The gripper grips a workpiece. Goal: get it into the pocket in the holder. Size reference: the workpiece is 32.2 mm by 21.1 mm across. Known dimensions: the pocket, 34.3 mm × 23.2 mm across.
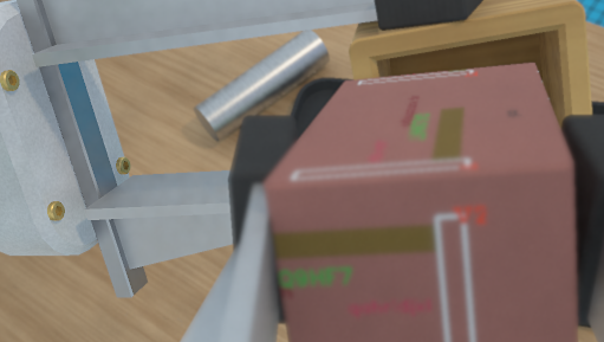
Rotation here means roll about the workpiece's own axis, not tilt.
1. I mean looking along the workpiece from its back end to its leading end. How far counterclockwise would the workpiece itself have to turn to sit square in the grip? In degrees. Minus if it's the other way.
-7
